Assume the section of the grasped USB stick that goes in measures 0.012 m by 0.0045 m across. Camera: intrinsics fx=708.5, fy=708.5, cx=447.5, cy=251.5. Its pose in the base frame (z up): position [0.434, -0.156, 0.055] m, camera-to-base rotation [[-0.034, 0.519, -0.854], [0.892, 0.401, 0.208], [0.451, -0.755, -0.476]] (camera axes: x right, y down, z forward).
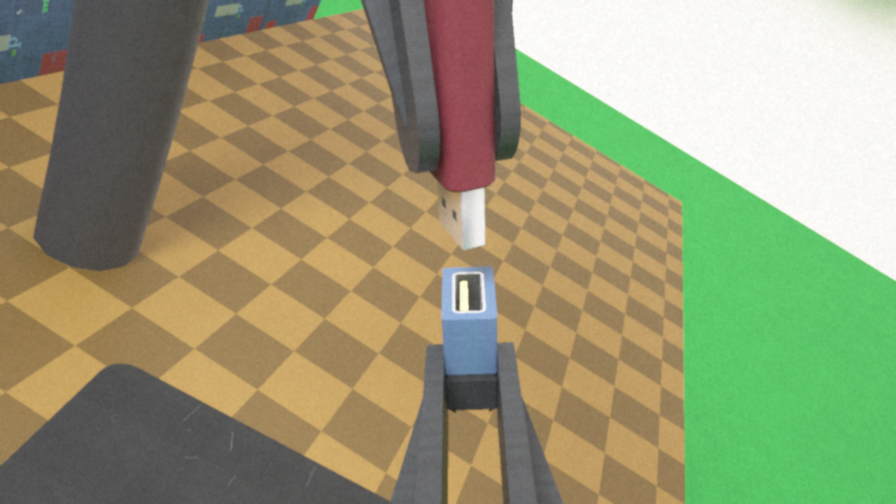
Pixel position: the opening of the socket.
(468, 291)
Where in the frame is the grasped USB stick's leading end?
(461, 233)
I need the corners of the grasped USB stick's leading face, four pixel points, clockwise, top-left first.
(438, 221), (460, 217), (485, 245), (462, 251)
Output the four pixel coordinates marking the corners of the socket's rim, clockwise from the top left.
(454, 274), (480, 273), (483, 310), (455, 311)
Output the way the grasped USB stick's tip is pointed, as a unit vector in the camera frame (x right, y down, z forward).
[0.04, 0.85, 0.52]
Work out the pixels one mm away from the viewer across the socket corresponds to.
2.9
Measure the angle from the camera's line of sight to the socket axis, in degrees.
56
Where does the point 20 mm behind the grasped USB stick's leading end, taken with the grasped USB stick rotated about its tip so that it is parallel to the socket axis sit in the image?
(457, 132)
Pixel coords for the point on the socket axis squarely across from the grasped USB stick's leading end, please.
(466, 238)
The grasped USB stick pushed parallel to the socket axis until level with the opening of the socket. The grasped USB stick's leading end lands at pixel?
(463, 286)
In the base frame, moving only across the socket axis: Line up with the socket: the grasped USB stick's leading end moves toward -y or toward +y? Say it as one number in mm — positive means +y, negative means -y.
0.8
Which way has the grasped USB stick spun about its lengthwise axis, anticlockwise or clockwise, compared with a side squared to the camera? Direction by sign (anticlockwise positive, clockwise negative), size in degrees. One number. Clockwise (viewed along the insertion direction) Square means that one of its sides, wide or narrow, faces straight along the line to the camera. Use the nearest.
21
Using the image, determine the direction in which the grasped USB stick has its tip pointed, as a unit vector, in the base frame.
[0.00, 0.49, -0.87]
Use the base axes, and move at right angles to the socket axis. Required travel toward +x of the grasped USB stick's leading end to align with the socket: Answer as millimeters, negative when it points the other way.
2.0
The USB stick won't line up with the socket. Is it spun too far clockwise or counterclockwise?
It's spun 22° too far counterclockwise.
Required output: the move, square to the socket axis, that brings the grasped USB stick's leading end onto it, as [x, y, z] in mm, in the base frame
[2.0, 0.8, 0.5]
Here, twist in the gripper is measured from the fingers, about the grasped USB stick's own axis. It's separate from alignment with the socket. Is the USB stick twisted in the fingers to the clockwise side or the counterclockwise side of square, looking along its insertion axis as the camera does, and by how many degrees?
the counterclockwise side, 6 degrees
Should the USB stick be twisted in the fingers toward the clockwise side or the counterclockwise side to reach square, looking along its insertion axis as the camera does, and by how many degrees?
the clockwise side, 6 degrees
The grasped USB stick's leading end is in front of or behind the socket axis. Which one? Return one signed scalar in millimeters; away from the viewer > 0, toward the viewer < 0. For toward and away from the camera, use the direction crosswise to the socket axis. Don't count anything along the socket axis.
2.0
